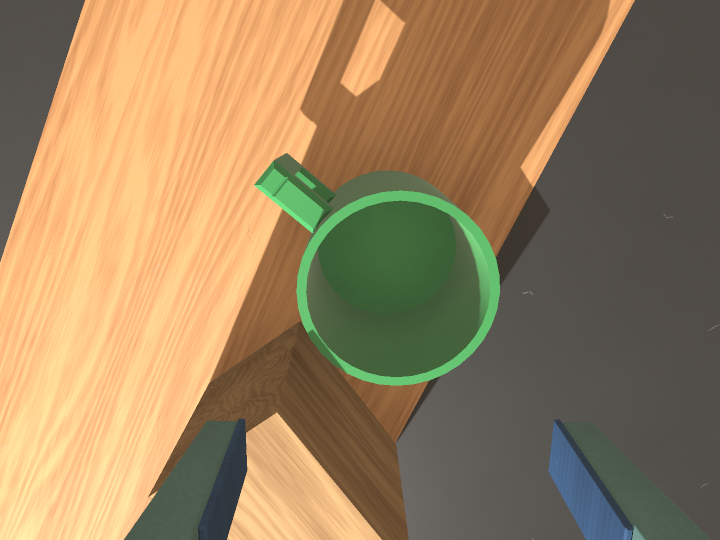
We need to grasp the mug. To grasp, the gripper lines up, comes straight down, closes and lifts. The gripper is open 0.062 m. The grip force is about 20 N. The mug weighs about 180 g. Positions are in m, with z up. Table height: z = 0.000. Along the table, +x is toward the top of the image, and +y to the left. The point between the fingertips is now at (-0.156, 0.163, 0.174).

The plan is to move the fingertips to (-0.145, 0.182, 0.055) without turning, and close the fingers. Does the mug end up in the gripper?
Yes.
